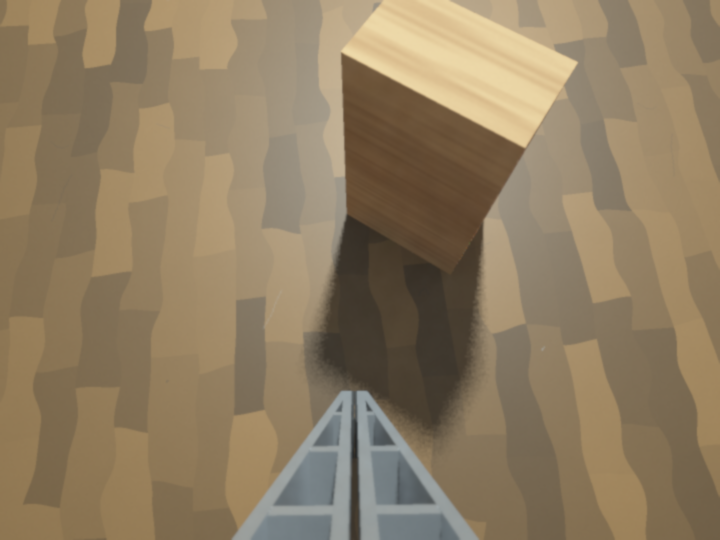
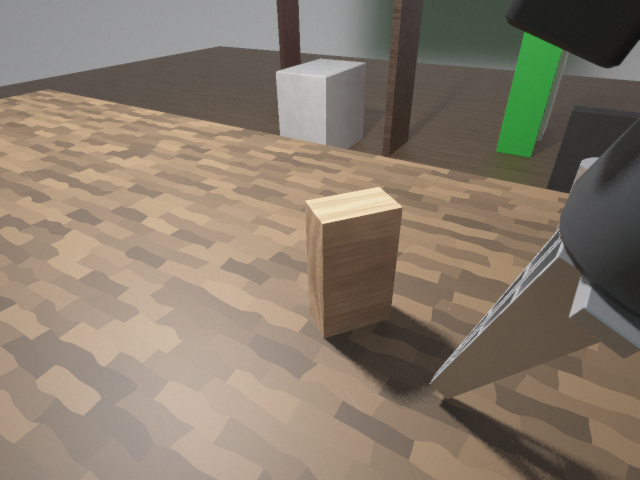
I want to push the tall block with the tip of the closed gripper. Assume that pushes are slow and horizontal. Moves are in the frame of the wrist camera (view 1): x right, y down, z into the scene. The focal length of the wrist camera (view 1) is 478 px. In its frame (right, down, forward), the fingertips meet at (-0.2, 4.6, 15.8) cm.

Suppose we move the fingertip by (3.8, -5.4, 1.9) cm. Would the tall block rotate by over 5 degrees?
Yes.
